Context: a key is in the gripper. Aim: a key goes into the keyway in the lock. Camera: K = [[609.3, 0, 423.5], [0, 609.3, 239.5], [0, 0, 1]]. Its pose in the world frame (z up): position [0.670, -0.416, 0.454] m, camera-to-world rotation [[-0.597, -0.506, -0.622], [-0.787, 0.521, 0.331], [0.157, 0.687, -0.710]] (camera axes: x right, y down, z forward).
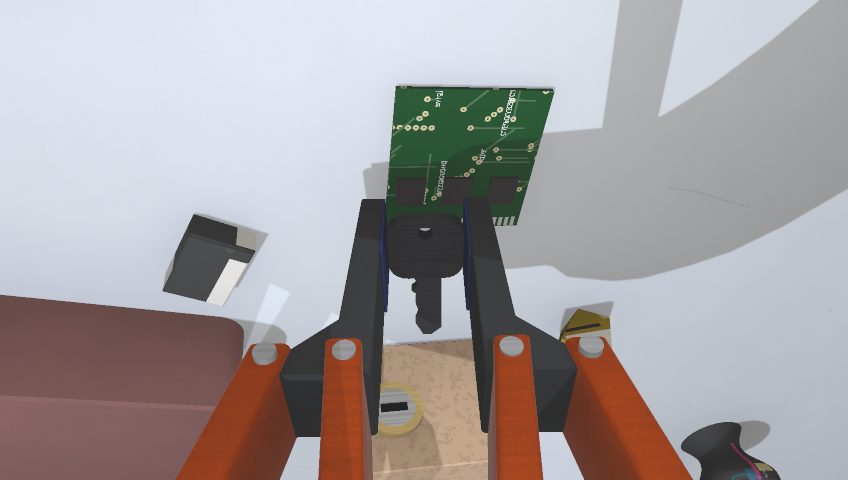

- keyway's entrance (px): (394, 407)
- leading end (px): (427, 330)
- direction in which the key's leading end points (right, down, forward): [0.02, 0.77, 0.64]
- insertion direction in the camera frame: [-0.10, 0.73, 0.68]
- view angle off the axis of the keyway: 32 degrees
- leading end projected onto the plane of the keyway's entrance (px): (415, 401)
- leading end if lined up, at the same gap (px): (402, 336)
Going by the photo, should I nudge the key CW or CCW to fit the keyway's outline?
Nudge it 9° CCW.
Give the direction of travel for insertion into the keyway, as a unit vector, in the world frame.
[-0.73, 0.68, 0.00]
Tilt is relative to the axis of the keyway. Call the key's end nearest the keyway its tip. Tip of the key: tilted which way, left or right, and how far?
7° to the right
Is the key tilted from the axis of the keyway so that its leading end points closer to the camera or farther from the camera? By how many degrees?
closer, 3 degrees
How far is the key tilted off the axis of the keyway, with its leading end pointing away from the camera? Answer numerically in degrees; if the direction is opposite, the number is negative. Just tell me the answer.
-3
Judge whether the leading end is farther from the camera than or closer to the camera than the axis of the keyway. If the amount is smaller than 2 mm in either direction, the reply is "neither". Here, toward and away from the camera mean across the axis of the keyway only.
farther
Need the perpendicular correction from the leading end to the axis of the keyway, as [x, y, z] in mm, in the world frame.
[5.3, 5.7, 1.5]
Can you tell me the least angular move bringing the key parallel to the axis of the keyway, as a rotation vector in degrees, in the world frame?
[-3, -3, -6]
